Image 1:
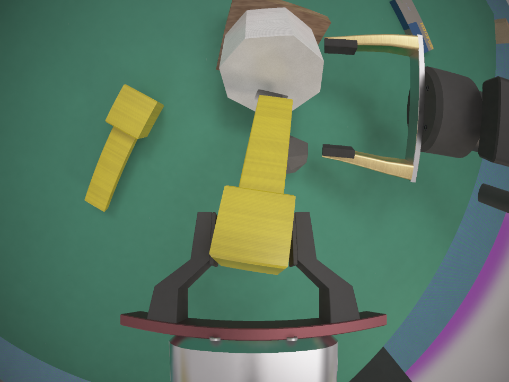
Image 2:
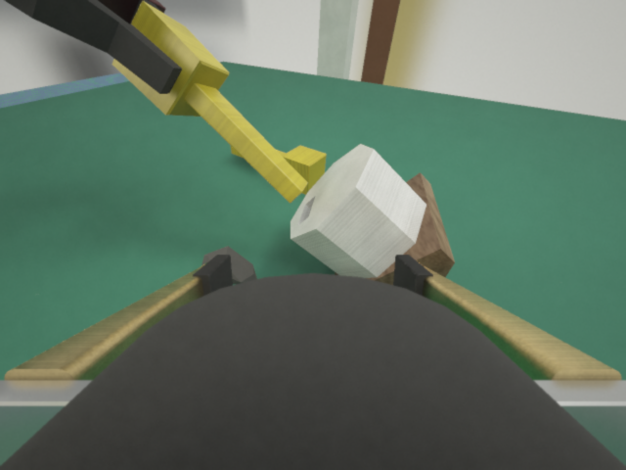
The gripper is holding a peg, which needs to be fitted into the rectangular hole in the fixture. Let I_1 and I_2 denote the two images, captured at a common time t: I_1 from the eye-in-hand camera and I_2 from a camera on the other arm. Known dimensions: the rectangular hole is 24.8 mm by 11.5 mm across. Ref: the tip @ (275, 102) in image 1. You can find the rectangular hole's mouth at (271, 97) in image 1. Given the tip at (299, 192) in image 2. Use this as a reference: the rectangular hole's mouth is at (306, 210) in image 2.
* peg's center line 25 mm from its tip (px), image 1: (271, 127)
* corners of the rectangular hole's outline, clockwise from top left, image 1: (258, 89), (288, 96), (283, 105), (253, 99)
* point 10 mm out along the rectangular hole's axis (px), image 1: (271, 106)
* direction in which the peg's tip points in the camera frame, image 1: [0.16, -0.89, 0.43]
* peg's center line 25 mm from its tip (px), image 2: (270, 164)
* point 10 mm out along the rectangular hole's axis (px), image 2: (295, 201)
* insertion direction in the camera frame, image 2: [0.74, 0.58, 0.34]
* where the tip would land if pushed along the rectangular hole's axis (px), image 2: (313, 204)
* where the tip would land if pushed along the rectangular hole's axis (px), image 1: (274, 91)
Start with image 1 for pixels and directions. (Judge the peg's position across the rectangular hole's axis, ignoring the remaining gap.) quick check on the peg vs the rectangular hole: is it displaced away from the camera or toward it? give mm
toward the camera, 6.6 mm
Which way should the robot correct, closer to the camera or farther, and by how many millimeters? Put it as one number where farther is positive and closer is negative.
+6.6 mm
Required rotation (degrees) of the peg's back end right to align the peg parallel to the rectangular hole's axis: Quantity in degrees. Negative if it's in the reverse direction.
9
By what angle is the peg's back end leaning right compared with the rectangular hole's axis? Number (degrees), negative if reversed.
-9
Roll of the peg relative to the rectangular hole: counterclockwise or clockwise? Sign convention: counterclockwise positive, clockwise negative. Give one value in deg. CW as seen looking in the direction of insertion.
16
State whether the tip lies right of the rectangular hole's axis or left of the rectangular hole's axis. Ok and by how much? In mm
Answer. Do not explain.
3.0 mm right
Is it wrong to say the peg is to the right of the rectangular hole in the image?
No
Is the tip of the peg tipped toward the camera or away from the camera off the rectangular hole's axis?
away
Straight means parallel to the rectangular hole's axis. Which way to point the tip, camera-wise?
Toward the camera.
